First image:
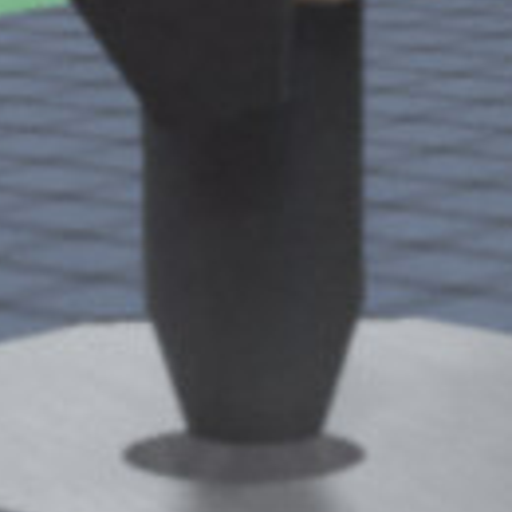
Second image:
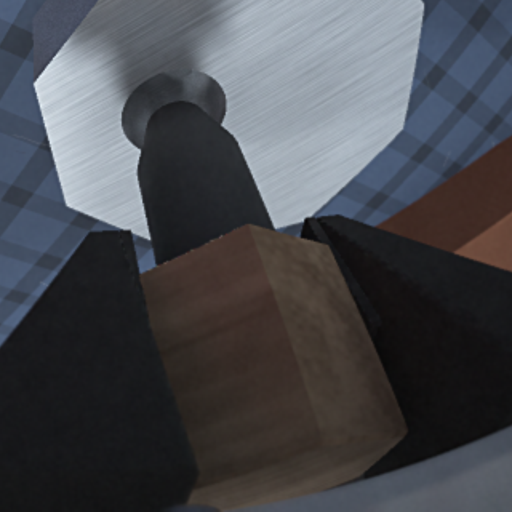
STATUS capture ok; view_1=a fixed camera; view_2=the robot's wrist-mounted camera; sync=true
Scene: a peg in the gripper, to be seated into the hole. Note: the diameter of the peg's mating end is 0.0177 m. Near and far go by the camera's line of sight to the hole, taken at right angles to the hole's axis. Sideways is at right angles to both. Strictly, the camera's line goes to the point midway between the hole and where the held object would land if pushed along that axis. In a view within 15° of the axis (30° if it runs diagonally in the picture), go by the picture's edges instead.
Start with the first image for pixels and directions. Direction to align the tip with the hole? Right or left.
Left
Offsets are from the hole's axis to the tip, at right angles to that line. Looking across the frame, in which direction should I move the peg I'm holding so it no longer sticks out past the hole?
To the left.
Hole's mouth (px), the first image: x=243, y=454
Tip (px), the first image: x=255, y=429
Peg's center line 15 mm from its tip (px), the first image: x=253, y=245
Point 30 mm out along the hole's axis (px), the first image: x=240, y=84
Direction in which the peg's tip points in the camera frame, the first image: [0.02, 0.98, 0.17]
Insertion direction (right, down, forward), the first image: [0.02, 0.98, 0.17]
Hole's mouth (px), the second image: x=174, y=114
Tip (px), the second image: x=176, y=125
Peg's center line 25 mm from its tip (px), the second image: x=210, y=230
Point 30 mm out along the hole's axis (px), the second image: x=216, y=241
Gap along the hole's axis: 2.0 mm
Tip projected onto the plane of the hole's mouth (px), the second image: x=174, y=119
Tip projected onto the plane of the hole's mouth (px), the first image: x=255, y=454
